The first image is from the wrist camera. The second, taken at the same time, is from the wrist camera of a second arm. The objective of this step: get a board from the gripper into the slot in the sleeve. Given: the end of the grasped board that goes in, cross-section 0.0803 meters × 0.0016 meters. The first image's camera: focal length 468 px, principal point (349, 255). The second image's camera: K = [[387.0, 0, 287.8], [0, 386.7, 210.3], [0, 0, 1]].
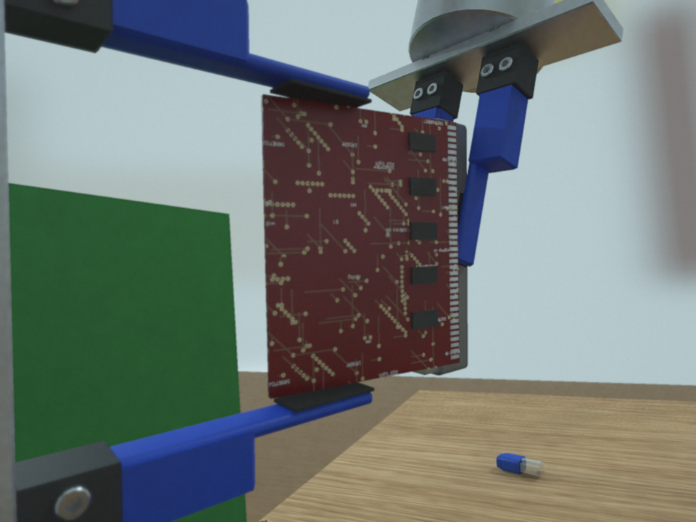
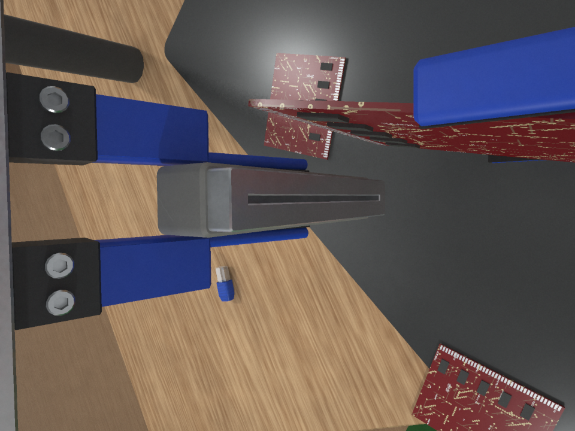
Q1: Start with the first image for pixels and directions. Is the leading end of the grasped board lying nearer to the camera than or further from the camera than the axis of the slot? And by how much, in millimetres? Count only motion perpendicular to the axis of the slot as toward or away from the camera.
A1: nearer, 21.8 mm
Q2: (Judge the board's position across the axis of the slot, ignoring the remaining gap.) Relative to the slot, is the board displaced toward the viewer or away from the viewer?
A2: Toward the viewer
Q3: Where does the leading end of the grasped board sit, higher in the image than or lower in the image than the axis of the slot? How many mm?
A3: higher, 1.4 mm
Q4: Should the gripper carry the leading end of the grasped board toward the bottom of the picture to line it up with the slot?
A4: yes
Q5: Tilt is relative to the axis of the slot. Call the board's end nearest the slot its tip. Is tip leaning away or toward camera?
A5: toward
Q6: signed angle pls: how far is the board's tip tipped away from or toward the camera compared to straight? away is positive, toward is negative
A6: -10°
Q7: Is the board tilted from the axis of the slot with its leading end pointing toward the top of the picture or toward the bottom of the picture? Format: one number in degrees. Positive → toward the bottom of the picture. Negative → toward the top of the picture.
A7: -1
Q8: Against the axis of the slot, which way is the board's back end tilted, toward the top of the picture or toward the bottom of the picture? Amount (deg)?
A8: down, 1°
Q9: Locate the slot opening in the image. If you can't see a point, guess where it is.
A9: (410, 247)
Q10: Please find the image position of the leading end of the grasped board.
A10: (456, 243)
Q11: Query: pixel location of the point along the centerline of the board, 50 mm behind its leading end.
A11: (323, 246)
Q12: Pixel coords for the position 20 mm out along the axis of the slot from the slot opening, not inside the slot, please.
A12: (370, 248)
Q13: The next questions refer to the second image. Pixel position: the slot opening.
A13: (332, 198)
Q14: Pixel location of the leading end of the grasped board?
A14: (331, 128)
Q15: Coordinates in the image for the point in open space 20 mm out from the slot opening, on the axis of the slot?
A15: (394, 197)
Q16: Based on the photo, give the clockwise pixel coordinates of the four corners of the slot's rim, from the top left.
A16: (253, 195), (378, 195), (378, 200), (253, 203)
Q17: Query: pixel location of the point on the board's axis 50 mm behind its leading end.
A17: (515, 141)
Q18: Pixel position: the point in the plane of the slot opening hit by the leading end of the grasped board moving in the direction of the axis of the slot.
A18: (329, 128)
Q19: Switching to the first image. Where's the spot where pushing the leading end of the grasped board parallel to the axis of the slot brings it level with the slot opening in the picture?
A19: (458, 243)
